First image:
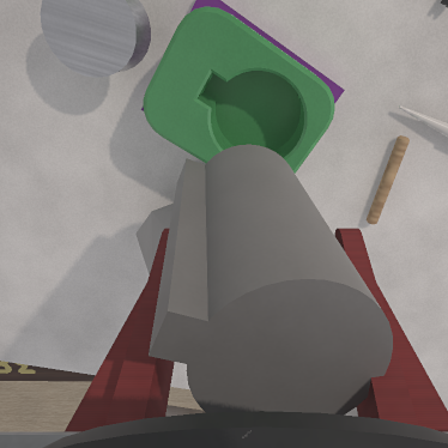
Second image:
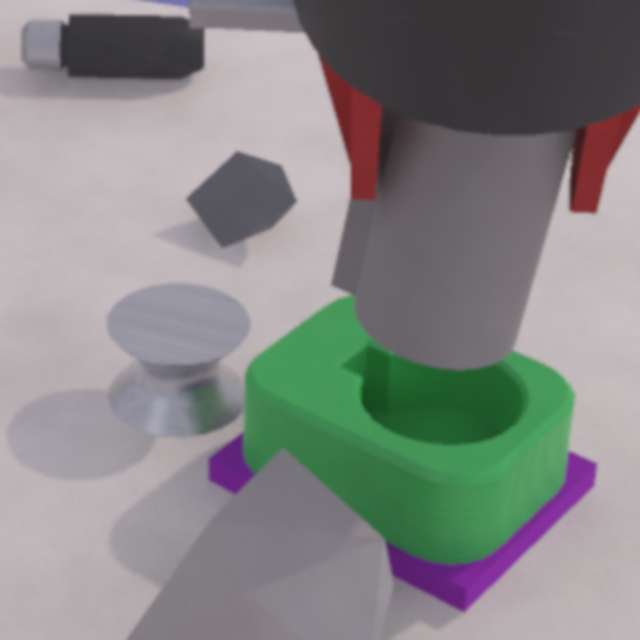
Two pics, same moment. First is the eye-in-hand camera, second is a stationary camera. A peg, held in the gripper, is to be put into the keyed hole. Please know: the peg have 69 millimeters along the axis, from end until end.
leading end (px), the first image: (246, 194)
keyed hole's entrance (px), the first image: (257, 121)
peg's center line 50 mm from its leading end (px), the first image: (272, 291)
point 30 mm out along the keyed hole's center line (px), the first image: (256, 142)
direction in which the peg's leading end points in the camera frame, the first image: [-0.14, -0.43, 0.89]
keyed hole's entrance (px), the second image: (441, 391)
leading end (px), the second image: (435, 318)
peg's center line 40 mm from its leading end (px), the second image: (481, 143)
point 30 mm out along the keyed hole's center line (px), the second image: (452, 271)
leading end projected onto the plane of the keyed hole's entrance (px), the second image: (425, 439)
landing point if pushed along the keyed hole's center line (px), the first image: (249, 165)
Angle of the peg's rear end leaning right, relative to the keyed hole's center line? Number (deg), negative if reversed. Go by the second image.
+7.9
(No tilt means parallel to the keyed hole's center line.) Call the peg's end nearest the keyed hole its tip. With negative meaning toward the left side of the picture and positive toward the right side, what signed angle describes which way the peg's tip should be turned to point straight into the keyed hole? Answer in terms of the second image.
+7.9°
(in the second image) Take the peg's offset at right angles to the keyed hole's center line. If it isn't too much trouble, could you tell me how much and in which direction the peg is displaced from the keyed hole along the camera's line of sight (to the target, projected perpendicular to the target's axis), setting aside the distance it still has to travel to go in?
16.9 mm toward the camera
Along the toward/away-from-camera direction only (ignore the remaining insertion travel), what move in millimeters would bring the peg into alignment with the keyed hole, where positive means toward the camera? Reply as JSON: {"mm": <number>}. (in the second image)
{"mm": -16.9}
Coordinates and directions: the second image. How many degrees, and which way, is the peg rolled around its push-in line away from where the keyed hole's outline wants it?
8.4° counterclockwise.
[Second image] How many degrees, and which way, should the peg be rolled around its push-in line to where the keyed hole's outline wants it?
8.4° clockwise.
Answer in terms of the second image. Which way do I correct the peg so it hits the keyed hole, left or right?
right
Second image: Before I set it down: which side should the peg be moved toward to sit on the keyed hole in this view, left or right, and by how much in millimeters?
Right, 2.4 millimeters
